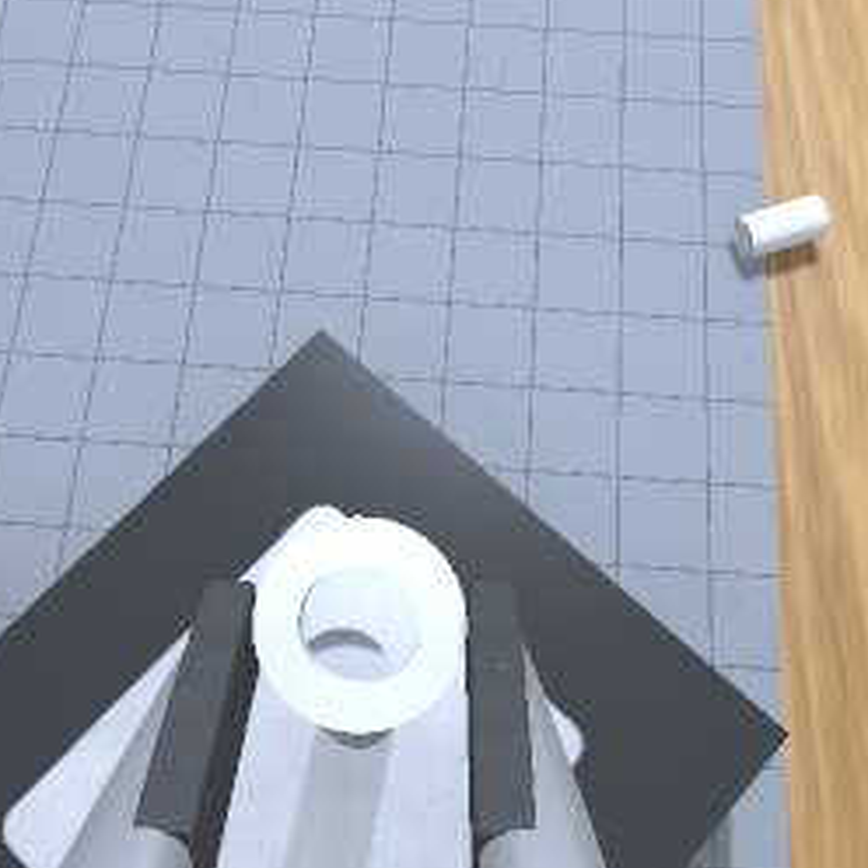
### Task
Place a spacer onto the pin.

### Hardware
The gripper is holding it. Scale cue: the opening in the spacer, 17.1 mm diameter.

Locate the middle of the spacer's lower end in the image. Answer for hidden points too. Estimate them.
(362, 621)
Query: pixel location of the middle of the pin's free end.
(341, 677)
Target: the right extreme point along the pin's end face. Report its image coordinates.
(390, 677)
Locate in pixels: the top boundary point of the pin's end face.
(342, 628)
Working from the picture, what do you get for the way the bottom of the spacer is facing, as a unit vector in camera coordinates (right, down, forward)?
[0.02, 0.04, 1.00]
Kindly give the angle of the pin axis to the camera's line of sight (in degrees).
8
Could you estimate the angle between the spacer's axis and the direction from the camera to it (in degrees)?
8
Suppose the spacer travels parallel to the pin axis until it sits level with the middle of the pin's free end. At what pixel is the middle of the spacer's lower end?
(363, 627)
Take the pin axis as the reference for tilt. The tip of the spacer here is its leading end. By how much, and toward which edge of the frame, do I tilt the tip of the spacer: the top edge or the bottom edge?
16° toward the bottom edge
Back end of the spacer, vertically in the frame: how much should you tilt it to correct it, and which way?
16°, up
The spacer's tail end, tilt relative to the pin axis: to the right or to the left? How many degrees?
Can't tell exactly from this view: probably between 25 degrees left and 3 degrees right. I'd look again from closer, or from another side.
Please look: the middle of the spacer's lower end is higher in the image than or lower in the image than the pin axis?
Higher
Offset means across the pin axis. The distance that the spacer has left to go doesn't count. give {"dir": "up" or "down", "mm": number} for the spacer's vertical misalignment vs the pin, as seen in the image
{"dir": "up", "mm": 7.2}
